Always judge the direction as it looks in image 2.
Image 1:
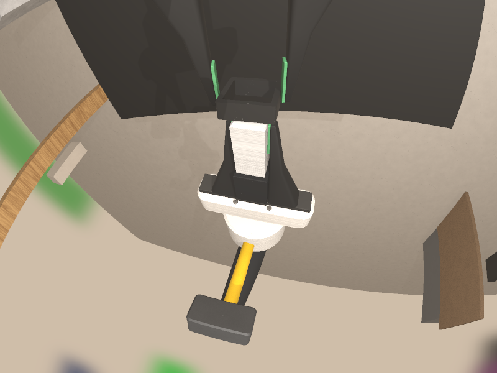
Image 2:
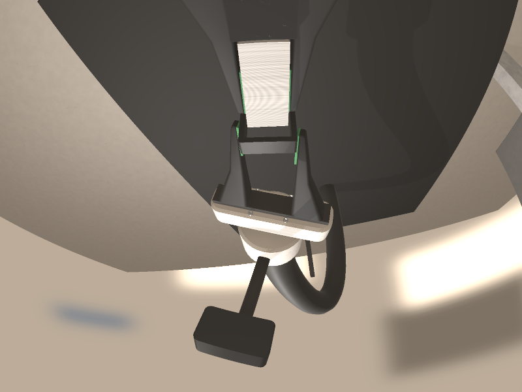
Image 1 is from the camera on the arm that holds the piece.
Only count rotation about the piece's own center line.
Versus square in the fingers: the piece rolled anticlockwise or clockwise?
Anticlockwise

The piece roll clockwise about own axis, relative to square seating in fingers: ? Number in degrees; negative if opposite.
-13

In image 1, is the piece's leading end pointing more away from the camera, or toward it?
Away
